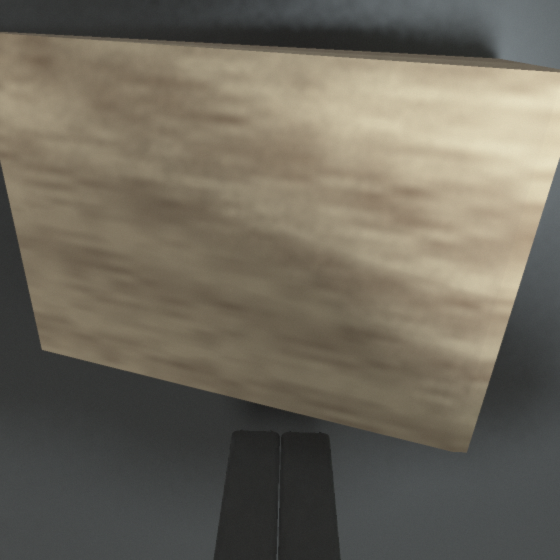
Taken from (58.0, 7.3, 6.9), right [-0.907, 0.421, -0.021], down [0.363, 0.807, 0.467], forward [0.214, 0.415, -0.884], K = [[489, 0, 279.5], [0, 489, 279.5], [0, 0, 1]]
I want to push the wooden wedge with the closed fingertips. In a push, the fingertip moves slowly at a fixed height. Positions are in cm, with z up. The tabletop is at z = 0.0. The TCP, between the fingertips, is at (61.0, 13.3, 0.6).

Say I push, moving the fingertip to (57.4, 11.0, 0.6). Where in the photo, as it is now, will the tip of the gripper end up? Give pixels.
(439, 268)

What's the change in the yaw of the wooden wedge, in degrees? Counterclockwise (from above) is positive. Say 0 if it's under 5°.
32
